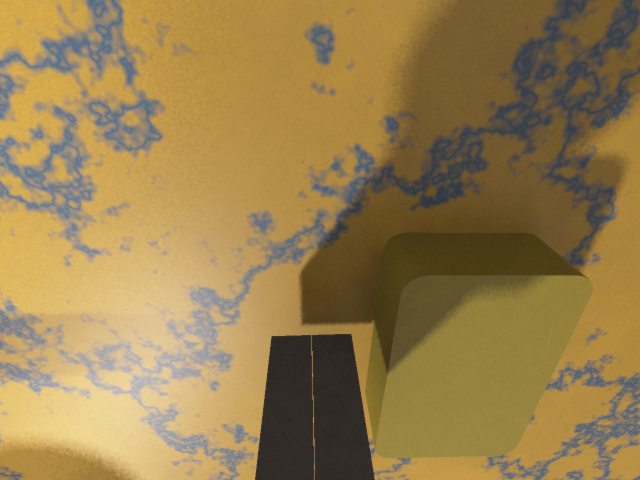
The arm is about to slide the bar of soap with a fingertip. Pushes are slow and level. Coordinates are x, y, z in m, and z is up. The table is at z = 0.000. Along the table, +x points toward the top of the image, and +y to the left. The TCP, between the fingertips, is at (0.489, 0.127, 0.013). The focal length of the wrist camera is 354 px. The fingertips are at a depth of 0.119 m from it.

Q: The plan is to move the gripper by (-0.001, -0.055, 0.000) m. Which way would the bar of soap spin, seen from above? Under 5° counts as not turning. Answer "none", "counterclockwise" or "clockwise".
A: none

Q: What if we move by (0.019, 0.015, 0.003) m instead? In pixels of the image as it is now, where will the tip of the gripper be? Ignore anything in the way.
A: (262, 321)
